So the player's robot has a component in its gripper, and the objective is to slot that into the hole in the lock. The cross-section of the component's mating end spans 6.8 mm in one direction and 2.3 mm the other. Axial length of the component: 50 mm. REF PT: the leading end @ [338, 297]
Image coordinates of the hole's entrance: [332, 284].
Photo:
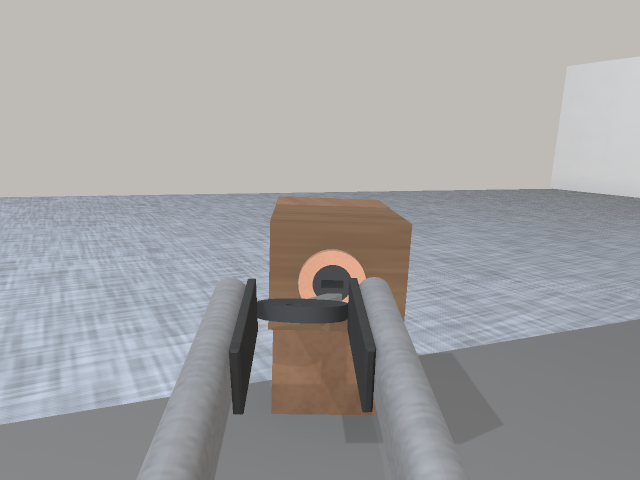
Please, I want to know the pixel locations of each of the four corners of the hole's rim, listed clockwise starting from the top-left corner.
[321, 279], [343, 280], [343, 288], [321, 287]

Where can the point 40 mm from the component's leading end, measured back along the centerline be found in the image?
[302, 309]

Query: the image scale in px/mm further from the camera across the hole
3.0

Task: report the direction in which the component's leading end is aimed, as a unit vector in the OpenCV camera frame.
[0.24, 0.05, 0.97]

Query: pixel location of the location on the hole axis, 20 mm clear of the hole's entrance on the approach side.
[337, 305]

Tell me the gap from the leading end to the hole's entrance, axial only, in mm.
8.1 mm

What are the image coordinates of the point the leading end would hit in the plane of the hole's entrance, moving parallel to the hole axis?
[336, 289]

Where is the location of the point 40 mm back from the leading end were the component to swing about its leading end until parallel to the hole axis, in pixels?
[353, 356]

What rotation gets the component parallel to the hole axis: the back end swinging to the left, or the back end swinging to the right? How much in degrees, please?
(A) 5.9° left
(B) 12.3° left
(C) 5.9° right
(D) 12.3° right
D

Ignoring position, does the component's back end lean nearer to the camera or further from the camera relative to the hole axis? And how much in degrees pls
nearer, 18.3°

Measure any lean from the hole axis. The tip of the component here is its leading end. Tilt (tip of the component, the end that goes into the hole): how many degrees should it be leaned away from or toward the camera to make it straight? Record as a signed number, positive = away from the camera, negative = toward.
-18.3°

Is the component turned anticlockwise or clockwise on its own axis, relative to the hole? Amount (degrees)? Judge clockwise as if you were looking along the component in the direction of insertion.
anticlockwise, 2.2°

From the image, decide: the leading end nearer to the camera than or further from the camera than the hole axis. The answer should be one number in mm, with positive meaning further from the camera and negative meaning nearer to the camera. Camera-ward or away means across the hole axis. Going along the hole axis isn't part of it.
2.0

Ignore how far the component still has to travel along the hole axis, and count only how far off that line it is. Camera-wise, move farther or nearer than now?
Nearer
